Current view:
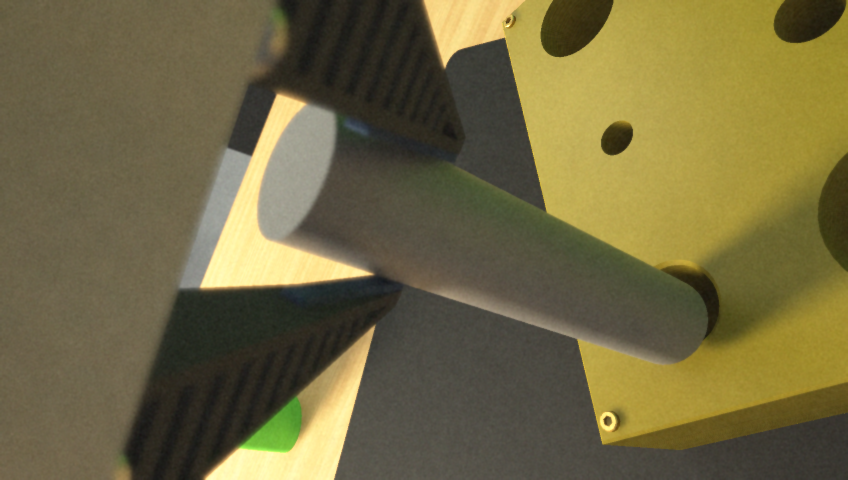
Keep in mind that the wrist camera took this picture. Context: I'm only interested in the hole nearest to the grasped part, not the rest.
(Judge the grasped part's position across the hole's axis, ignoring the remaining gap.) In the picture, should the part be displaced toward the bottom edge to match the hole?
No

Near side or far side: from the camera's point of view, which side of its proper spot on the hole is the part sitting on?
Near side

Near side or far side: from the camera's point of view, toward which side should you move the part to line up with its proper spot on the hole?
Far side

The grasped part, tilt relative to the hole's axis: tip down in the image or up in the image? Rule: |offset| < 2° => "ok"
Down

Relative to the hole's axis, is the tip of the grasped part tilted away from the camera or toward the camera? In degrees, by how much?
0.5° away

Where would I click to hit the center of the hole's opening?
[673, 306]

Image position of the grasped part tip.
[664, 321]

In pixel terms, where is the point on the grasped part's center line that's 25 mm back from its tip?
[613, 300]

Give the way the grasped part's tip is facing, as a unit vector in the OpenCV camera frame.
[0.75, 0.29, 0.59]

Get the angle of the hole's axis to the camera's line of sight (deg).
30.4

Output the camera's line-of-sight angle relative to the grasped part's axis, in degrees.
30.2

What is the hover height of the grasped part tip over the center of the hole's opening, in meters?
0.0072

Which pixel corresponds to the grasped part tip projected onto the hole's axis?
[659, 301]

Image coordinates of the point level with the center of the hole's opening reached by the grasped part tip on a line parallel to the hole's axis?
[677, 325]

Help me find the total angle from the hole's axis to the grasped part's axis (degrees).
2.8
